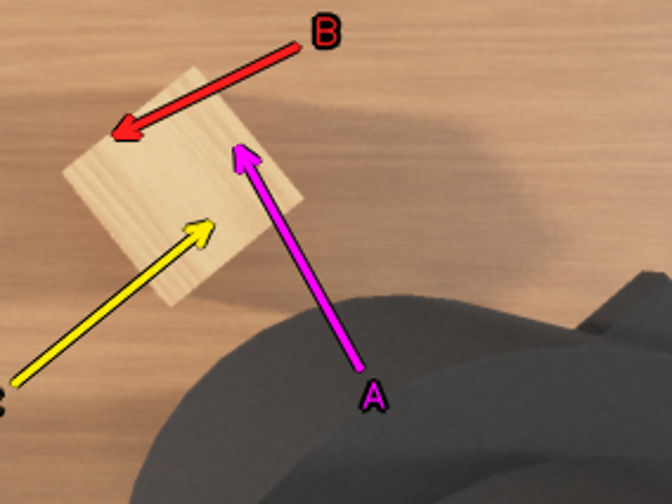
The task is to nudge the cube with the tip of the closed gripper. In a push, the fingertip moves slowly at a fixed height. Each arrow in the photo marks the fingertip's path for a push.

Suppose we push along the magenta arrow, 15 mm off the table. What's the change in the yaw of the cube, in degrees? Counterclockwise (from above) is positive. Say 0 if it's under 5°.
33
